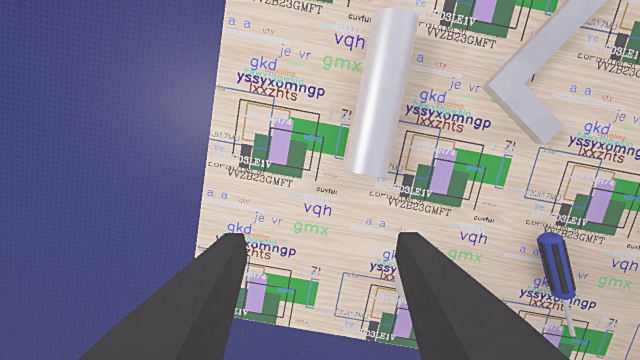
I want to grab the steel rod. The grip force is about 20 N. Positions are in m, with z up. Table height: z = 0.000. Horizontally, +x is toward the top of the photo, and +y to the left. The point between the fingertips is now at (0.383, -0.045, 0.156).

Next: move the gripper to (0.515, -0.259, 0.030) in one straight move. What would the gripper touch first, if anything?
Nothing

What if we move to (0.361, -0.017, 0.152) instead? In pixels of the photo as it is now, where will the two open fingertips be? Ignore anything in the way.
(190, 285) and (332, 284)

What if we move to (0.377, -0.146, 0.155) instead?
(470, 256) and (620, 255)
